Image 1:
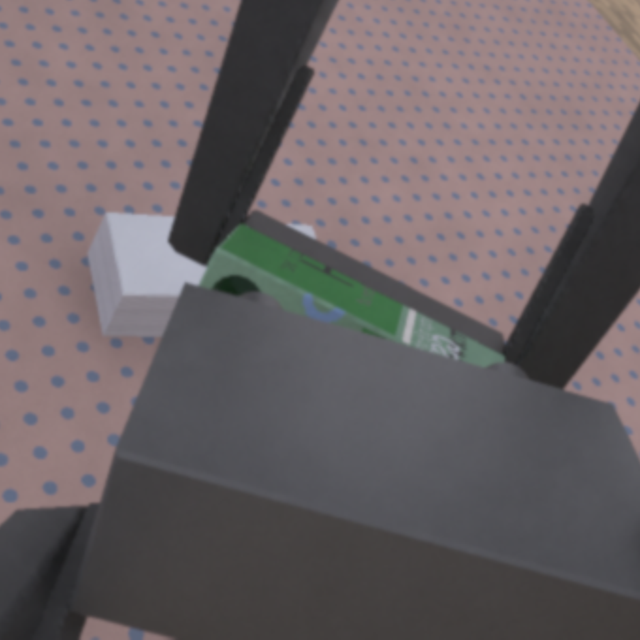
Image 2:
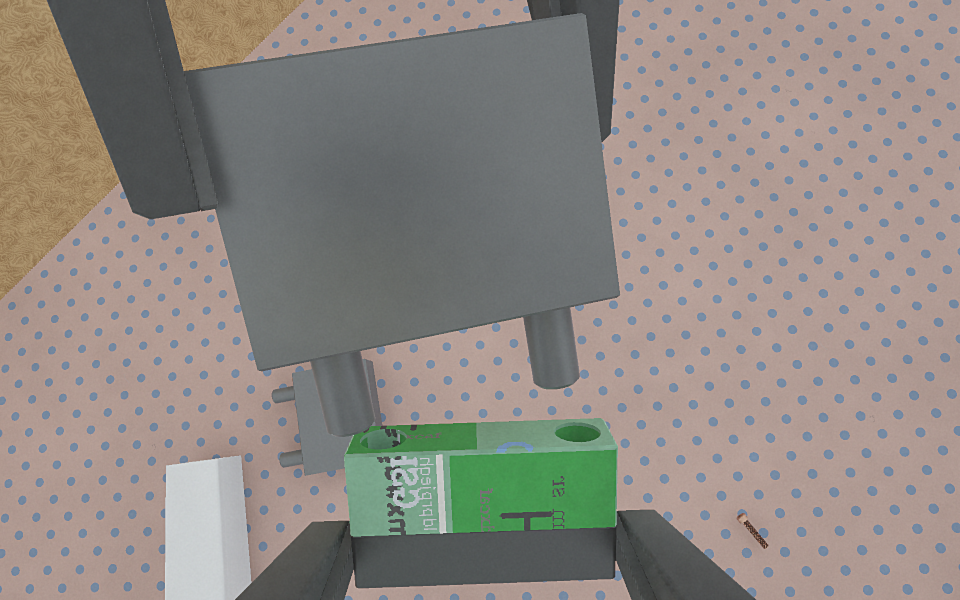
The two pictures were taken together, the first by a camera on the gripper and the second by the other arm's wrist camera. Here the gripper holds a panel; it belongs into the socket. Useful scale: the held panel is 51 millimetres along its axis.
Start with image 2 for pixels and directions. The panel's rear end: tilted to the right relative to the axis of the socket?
no

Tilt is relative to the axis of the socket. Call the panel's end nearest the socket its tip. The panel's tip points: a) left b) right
b

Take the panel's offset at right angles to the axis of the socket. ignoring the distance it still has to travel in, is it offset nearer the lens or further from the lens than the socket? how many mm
nearer the lens, 5.8 mm

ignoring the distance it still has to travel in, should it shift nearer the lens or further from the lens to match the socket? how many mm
further from the lens, 5.8 mm

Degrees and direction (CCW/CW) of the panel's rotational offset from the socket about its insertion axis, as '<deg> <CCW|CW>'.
8.5 CCW

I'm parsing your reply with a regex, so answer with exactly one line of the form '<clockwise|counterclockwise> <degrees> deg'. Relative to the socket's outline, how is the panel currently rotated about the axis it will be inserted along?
counterclockwise 8.5 deg

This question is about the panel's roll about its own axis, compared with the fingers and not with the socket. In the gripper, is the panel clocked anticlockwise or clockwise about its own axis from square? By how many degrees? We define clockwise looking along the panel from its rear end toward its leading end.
20.4 degrees clockwise
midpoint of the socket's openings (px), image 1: (342, 357)
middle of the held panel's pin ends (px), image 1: (379, 352)
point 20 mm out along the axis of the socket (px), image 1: (320, 418)
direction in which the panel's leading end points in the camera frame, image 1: [-0.02, -0.17, 0.99]
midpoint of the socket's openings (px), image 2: (480, 435)
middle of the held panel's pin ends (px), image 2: (456, 404)
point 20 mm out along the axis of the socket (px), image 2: (476, 318)
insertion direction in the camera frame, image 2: [0.03, 0.98, 0.22]
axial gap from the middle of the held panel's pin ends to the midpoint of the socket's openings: 8.0 mm
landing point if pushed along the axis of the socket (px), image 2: (458, 452)
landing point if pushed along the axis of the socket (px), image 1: (385, 331)

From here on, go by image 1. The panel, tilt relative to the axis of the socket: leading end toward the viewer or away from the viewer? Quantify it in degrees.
1.3 degrees toward

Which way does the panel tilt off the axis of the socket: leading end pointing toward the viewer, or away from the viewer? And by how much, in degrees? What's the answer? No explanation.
1.3 degrees toward
